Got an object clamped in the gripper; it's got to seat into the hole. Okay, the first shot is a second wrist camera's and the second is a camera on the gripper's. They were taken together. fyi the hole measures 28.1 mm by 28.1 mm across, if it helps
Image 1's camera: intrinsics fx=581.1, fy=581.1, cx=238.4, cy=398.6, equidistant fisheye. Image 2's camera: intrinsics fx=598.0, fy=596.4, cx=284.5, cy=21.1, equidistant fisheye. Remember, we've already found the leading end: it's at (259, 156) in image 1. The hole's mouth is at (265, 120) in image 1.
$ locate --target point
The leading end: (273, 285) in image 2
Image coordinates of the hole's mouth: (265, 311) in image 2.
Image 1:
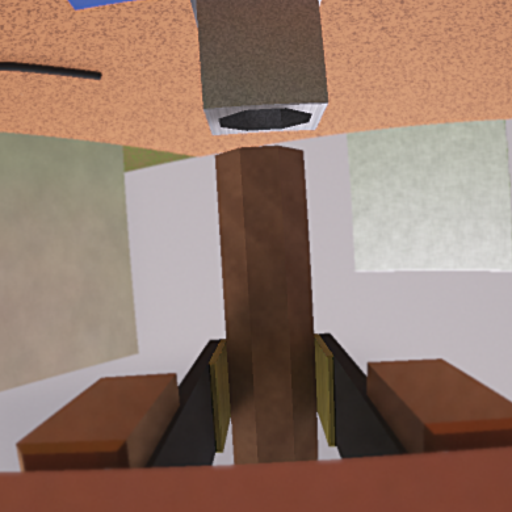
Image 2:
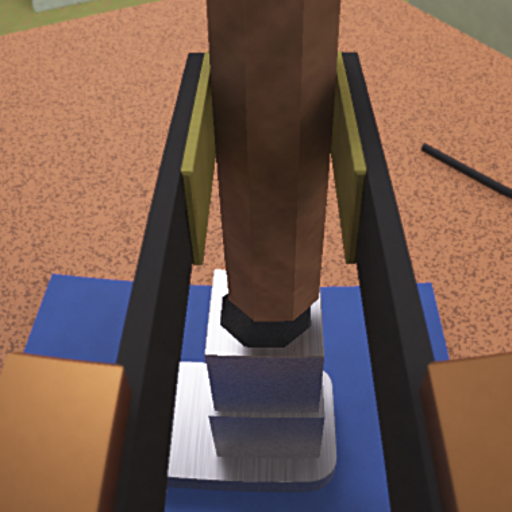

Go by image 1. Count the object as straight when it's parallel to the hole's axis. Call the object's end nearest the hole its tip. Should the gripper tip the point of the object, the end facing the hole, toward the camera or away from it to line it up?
Toward the camera
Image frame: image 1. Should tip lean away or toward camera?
toward
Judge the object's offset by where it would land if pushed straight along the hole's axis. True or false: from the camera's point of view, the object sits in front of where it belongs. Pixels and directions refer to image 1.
False
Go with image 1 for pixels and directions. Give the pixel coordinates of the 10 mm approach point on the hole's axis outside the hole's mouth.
(267, 151)
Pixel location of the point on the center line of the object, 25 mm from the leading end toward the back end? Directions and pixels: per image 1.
(264, 234)
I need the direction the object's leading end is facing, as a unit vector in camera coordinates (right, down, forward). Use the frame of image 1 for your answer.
[-0.06, -0.98, -0.19]
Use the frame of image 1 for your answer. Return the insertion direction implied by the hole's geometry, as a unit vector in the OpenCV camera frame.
[-0.07, -0.97, -0.24]
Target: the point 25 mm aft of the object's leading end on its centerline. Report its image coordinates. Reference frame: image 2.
(273, 231)
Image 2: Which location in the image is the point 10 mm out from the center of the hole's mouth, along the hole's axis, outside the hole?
(264, 292)
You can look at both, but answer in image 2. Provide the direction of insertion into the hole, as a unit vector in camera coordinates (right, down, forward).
[-0.01, 0.91, 0.42]
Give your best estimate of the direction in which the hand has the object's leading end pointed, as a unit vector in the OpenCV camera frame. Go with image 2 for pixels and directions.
[-0.01, 0.88, 0.47]
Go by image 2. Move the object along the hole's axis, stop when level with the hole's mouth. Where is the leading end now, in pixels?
(273, 307)
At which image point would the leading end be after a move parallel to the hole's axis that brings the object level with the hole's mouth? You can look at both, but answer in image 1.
(256, 121)
